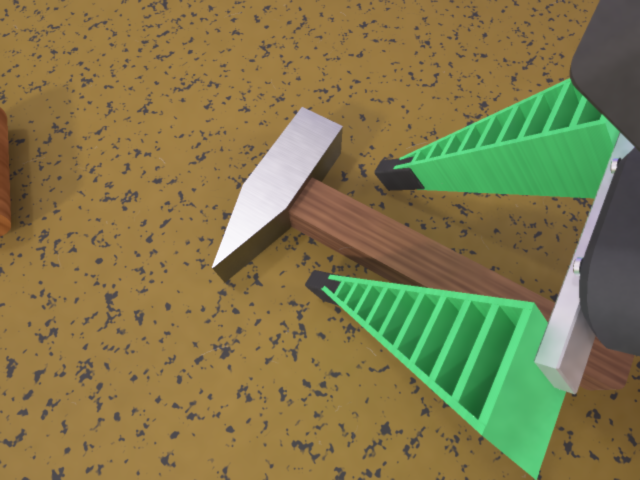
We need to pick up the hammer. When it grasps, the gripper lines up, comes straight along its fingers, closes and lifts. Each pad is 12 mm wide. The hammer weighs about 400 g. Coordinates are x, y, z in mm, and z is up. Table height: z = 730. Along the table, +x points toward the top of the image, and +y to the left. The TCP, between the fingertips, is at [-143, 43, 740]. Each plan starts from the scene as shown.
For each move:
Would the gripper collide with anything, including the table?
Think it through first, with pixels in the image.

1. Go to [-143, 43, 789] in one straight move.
Path of the gripper's tip: [353, 227] to [361, 178]
Height above the table: 10 mm to 59 mm
Nothing is in the way.
Answer: No

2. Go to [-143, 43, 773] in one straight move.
Path of the gripper's tip: [353, 227] to [358, 197]
Height above the table: 10 mm to 43 mm
Nothing is in the way.
Answer: No
